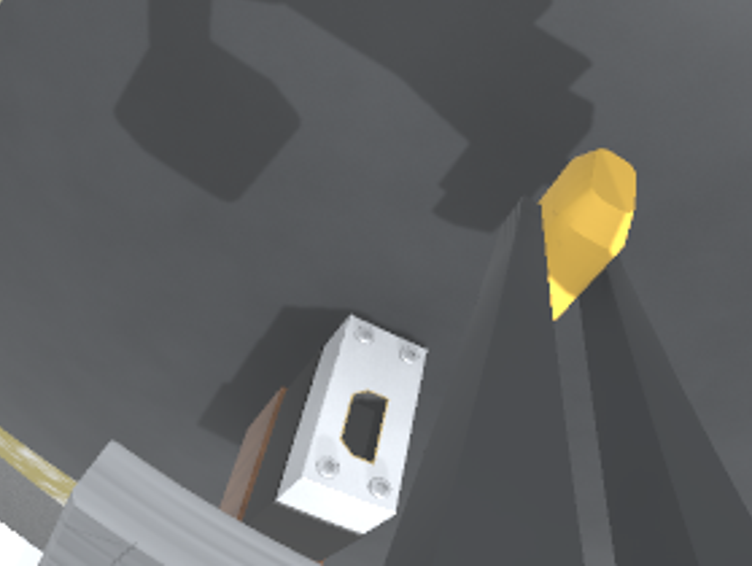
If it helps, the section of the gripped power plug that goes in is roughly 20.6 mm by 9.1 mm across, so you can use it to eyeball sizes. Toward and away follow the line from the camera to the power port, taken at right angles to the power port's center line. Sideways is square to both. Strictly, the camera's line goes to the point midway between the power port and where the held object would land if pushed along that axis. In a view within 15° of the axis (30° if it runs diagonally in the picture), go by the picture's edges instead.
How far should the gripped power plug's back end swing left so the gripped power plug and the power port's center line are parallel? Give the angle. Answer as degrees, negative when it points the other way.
-2.8

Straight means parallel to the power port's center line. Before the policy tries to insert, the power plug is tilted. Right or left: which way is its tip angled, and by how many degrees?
Right, 2.8 degrees

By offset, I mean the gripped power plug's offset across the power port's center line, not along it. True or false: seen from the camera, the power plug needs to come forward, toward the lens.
True

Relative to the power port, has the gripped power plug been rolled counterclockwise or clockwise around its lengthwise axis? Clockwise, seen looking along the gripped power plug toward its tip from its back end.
Clockwise
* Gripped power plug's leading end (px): (491, 322)
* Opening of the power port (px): (363, 423)
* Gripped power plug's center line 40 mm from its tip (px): (594, 204)
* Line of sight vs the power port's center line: 32.3°
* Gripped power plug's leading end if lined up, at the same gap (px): (469, 322)
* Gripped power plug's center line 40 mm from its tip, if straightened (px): (597, 215)
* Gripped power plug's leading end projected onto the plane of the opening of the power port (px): (383, 423)
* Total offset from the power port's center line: 5.6 mm
